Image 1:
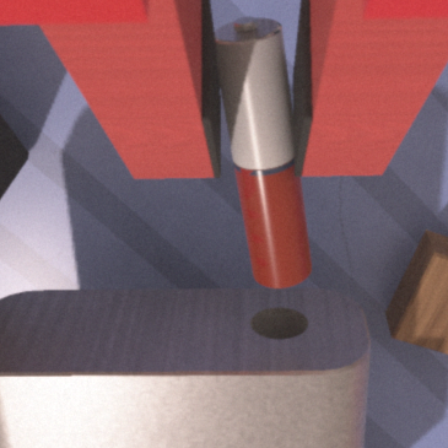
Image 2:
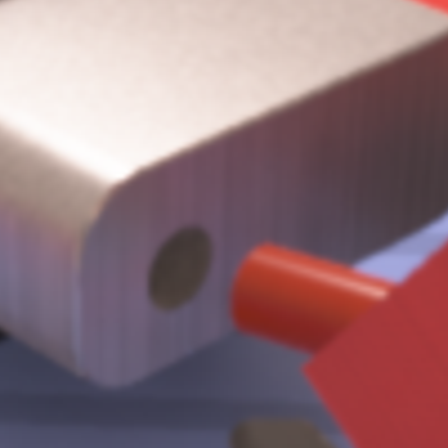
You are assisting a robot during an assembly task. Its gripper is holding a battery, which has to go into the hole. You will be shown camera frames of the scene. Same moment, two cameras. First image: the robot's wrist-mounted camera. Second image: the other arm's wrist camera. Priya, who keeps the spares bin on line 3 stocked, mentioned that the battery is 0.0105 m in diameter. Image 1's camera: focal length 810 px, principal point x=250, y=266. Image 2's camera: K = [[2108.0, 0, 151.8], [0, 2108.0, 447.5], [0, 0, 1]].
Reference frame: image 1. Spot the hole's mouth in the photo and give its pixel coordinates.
x=279, y=322
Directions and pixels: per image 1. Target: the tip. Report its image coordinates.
x=282, y=272
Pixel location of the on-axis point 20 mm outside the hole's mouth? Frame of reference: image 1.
x=279, y=227
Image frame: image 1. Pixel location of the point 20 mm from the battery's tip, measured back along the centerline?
x=267, y=172
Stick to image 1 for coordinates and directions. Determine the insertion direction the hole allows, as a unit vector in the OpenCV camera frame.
[0.01, 0.87, 0.48]
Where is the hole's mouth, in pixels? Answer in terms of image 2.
x=180, y=268
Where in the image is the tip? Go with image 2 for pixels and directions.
x=255, y=289
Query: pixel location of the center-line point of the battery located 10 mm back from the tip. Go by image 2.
x=327, y=311
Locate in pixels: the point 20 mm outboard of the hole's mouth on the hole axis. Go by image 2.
x=303, y=335
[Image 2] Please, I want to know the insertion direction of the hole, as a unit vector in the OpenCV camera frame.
[-0.69, -0.43, 0.58]
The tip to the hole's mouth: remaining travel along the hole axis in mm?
12.8 mm
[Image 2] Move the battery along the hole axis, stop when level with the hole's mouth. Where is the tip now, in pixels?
x=177, y=247
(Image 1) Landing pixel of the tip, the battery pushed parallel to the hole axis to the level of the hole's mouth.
x=282, y=332
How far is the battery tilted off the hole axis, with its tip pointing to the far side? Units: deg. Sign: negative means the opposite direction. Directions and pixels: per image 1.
6
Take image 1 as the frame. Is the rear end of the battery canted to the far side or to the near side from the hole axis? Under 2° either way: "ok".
Near side
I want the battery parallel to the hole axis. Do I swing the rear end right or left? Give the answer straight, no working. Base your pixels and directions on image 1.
Right
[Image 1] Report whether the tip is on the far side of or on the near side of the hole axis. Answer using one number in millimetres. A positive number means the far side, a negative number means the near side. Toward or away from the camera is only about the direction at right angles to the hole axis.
-3.1
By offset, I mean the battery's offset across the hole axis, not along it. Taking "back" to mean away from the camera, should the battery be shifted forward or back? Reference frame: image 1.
back
